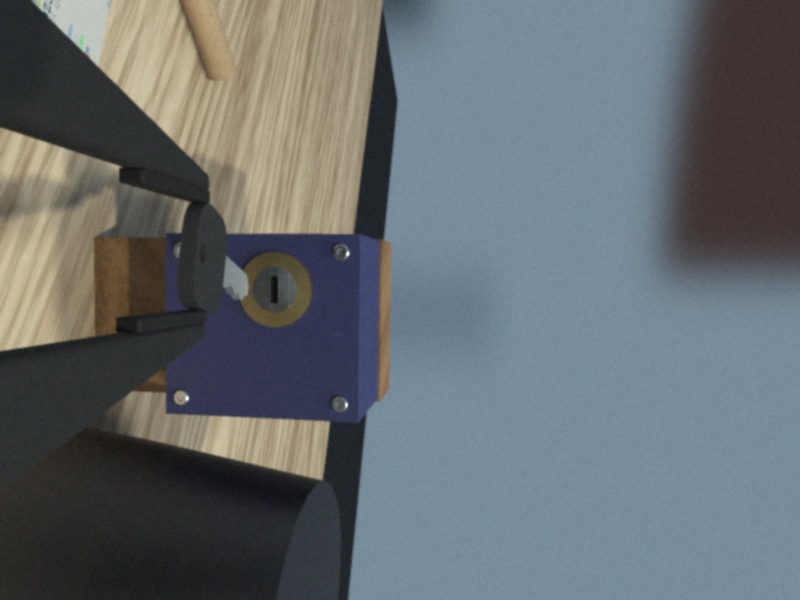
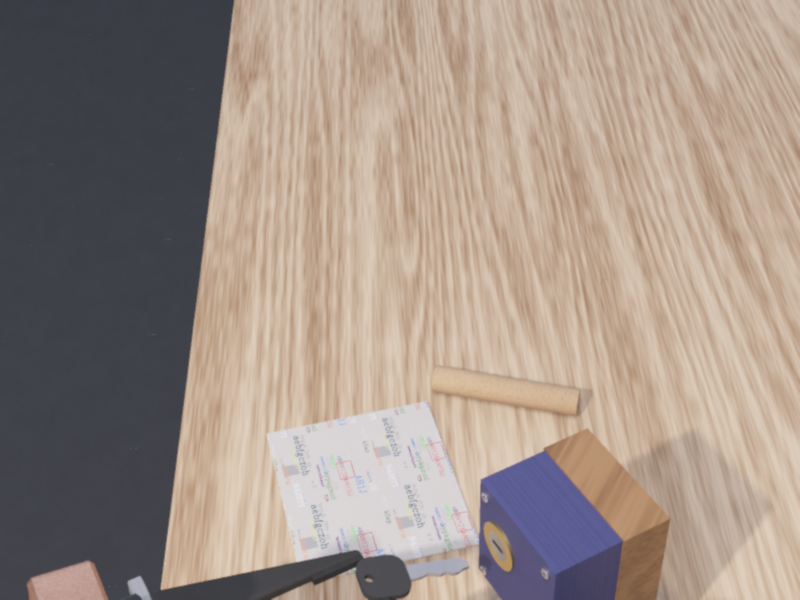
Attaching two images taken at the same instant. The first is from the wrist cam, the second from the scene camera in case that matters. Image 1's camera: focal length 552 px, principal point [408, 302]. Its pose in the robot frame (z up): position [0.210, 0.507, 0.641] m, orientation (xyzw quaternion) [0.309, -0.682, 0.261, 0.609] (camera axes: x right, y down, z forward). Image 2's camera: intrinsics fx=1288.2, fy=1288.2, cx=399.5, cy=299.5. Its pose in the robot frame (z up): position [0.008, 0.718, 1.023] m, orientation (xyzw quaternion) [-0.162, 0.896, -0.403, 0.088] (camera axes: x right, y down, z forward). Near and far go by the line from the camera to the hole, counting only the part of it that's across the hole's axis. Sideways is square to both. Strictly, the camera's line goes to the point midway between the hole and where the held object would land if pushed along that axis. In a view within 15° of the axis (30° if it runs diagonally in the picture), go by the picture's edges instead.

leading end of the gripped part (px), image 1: [244, 290]
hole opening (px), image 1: [274, 289]
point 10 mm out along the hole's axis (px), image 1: [261, 290]
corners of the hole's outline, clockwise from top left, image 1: [270, 276], [278, 276], [277, 303], [270, 303]
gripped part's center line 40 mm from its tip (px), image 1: [201, 257]
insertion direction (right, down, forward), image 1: [0.12, -0.04, 0.99]
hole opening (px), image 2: [497, 546]
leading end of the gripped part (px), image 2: [468, 565]
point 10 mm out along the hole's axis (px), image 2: [477, 556]
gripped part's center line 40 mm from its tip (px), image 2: [378, 578]
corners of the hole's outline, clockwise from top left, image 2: [492, 538], [502, 551], [502, 554], [492, 541]
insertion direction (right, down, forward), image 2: [0.88, -0.34, 0.35]
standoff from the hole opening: 15 mm
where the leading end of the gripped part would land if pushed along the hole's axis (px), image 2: [497, 551]
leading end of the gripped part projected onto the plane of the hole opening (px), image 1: [264, 289]

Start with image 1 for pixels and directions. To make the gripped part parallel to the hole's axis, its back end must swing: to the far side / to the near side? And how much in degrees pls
far side, 12.0°

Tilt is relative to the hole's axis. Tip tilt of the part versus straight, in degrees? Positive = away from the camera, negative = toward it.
+12.0°

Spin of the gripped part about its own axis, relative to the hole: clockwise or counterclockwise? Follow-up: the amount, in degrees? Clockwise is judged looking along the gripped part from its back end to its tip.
clockwise, 1.8°

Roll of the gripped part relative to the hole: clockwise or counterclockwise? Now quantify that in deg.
clockwise, 1.8°

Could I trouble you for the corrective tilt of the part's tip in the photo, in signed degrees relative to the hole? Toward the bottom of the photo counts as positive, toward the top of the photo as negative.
-10.3°

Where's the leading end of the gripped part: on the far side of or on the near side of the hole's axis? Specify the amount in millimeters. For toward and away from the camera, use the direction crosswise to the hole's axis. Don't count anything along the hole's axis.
far side, 3 mm

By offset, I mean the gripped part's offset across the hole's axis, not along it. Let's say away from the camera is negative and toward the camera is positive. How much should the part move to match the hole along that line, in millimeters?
+3 mm

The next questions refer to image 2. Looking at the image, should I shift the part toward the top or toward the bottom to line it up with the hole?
Shift it toward the top of the image.

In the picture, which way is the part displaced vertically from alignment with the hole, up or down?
Down
